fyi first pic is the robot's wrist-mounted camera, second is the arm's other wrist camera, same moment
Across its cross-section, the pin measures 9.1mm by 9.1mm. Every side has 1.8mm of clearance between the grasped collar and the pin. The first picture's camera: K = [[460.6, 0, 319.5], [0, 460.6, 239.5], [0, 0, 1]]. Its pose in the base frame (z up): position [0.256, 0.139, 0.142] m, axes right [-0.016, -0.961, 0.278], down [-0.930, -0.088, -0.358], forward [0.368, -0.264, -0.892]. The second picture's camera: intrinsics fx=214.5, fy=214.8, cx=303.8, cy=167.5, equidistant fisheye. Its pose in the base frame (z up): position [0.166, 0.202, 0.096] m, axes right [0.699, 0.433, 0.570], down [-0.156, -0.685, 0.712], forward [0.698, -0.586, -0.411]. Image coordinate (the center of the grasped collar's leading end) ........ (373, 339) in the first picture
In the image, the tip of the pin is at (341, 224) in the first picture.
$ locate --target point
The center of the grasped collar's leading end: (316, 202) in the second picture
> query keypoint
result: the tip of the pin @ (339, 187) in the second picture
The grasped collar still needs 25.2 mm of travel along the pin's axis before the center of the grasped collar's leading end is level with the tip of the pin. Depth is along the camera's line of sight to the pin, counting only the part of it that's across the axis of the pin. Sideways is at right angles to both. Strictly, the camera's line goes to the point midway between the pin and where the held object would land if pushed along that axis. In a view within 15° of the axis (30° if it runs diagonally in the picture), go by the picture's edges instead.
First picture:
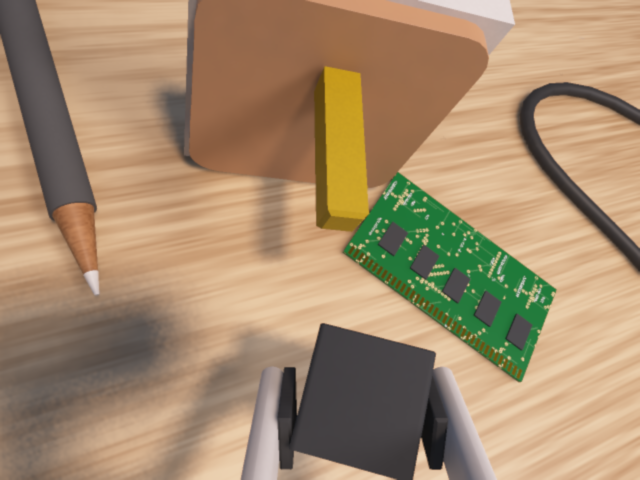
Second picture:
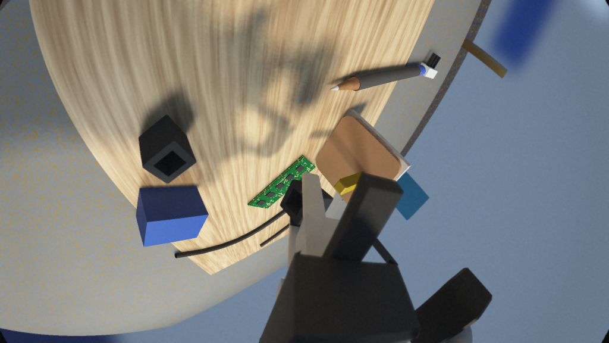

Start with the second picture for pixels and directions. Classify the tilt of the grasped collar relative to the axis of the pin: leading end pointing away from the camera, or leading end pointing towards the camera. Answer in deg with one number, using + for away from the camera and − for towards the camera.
8
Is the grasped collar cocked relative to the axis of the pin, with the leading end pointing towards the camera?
no
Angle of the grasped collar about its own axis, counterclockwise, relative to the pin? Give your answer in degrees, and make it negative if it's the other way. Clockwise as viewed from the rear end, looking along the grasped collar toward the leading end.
17
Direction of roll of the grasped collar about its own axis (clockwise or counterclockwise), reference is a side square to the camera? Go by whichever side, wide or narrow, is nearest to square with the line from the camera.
clockwise
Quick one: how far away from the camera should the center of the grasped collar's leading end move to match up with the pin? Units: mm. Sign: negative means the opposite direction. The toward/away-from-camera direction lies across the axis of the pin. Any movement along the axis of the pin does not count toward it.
-4
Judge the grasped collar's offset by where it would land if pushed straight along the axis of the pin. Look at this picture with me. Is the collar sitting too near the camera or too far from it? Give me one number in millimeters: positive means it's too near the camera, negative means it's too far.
-4 mm
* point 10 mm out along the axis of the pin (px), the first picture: (343, 267)
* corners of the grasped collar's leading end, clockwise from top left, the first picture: (320, 321), (437, 351), (416, 354), (322, 330)
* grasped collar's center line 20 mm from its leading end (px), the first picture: (349, 446)
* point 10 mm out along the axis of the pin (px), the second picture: (331, 190)
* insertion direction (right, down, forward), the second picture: [0.70, -0.16, 0.70]
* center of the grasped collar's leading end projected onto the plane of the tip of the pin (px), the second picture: (338, 193)
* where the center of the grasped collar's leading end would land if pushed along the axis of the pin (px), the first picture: (366, 222)
